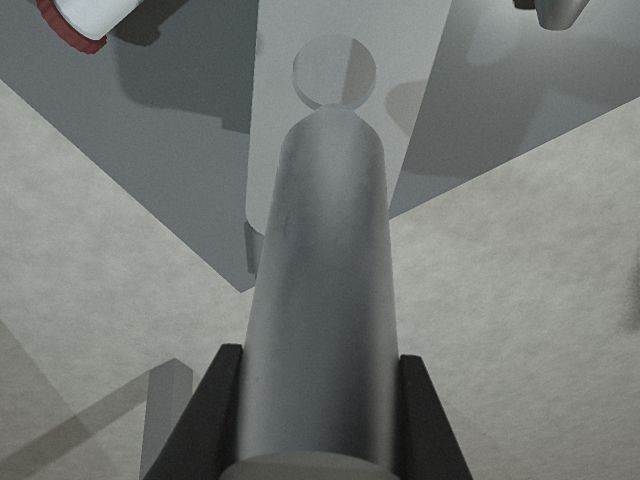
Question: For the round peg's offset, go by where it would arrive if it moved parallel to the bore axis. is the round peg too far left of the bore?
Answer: no

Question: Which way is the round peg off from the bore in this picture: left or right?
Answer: right

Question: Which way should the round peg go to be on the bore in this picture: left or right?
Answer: left
